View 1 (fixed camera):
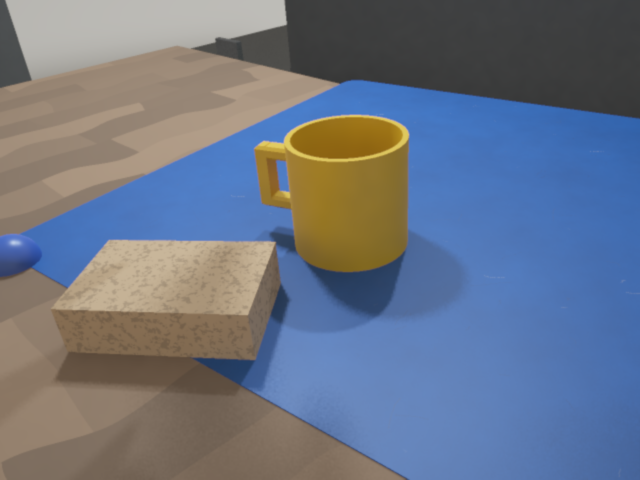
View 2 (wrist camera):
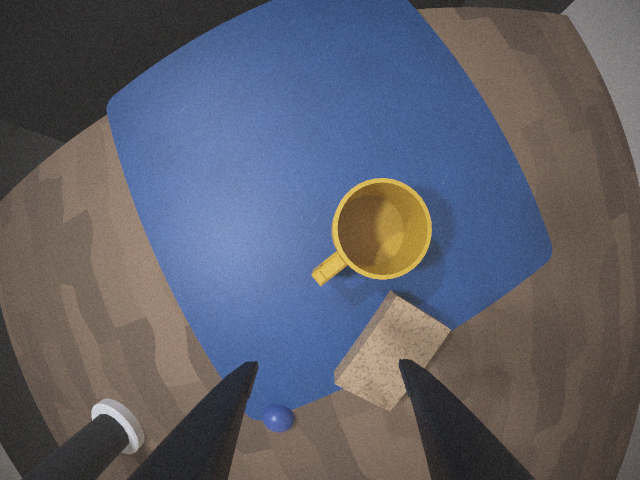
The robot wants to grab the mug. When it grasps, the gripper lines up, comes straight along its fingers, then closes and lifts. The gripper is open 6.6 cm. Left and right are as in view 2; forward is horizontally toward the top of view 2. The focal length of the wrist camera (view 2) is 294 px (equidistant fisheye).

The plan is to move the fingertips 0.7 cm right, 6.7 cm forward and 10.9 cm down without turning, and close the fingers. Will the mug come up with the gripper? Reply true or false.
true

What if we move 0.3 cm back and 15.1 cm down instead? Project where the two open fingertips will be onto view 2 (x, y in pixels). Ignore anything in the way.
[293, 301] and [361, 300]

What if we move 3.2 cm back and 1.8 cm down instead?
[268, 401] and [386, 399]
